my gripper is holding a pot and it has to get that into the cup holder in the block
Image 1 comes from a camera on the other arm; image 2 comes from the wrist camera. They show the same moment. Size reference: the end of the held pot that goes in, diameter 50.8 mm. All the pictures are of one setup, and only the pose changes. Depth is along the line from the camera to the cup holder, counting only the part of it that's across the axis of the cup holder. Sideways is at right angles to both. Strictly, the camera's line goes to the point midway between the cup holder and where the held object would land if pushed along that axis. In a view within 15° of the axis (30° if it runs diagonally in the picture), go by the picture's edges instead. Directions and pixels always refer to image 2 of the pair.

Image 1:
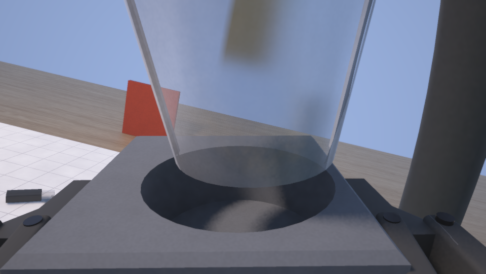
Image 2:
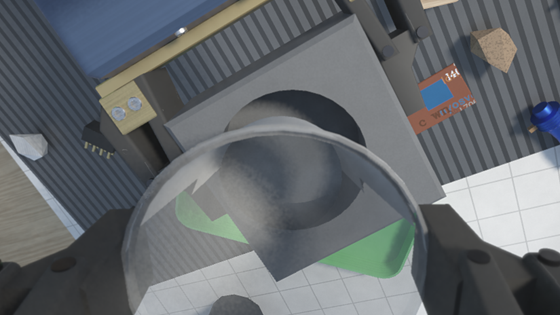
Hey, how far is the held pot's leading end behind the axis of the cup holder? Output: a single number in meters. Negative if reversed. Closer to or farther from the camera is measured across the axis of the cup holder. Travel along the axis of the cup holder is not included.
0.0023

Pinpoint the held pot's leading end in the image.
(281, 177)

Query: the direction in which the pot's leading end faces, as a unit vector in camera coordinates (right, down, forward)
[-0.07, -0.29, 0.95]

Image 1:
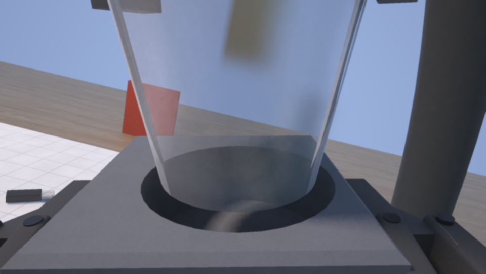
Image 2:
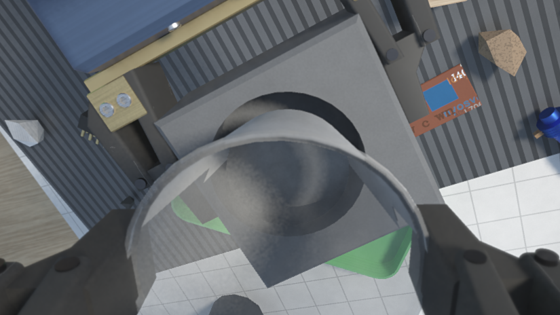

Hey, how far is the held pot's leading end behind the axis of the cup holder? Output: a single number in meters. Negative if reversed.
0.0000

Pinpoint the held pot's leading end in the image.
(288, 170)

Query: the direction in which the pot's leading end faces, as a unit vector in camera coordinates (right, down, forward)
[-0.03, -0.35, 0.94]

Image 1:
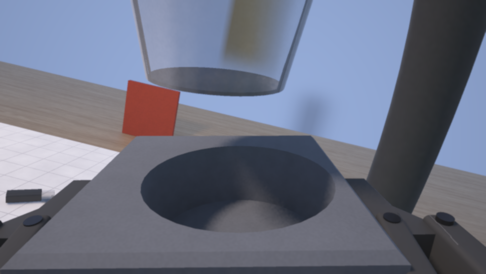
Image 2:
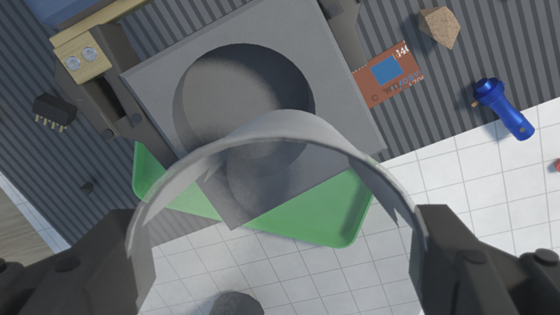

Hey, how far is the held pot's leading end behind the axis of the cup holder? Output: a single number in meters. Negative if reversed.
0.0151

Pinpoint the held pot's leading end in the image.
(288, 170)

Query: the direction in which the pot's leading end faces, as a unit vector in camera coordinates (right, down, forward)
[-0.03, -0.35, 0.94]

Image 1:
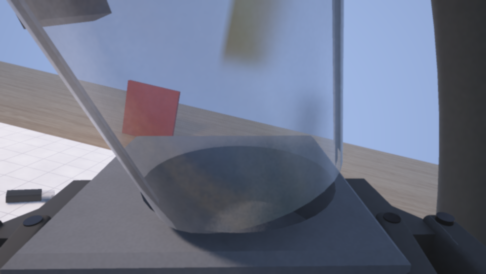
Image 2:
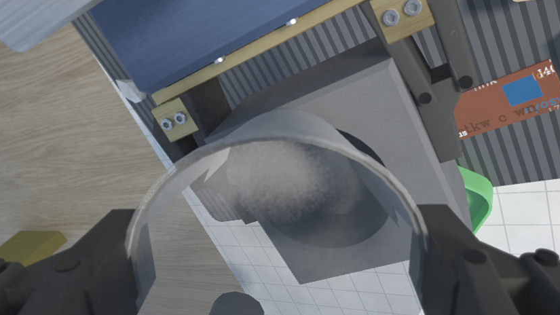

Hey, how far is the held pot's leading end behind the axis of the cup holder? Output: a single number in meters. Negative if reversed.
-0.0106

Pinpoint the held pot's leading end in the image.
(288, 170)

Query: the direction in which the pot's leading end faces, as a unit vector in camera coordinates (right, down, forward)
[-0.03, -0.35, 0.94]

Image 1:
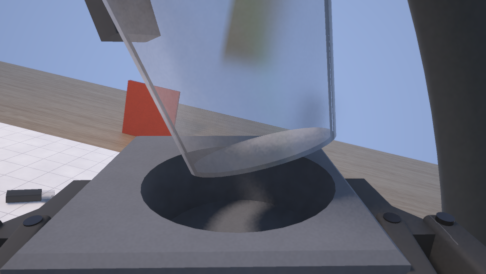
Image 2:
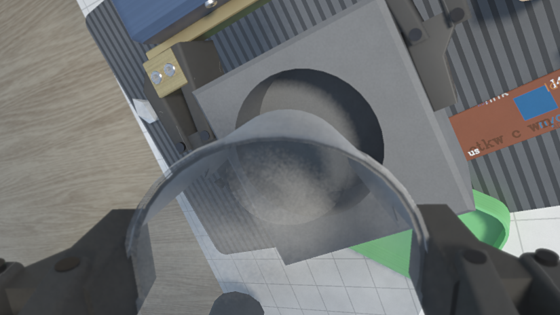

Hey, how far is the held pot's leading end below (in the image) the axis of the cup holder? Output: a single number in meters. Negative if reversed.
0.0079

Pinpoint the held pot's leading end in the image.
(288, 170)

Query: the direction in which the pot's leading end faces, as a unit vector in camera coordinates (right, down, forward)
[-0.03, -0.35, 0.94]

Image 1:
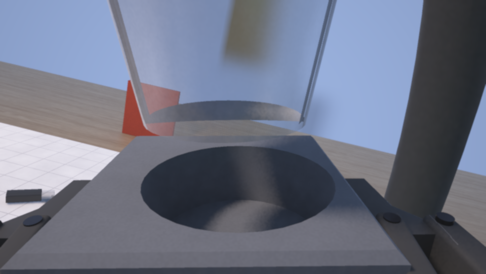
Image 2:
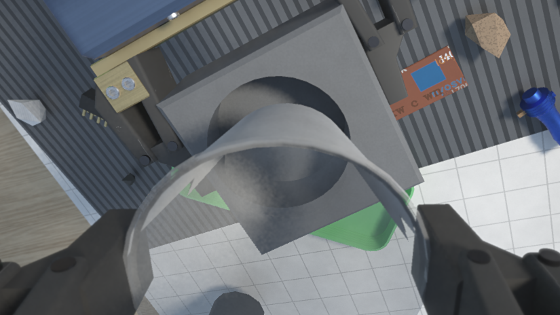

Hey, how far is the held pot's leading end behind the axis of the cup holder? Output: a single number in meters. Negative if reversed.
-0.0015

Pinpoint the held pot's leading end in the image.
(287, 164)

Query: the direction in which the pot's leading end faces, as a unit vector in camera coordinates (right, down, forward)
[-0.03, -0.39, 0.92]
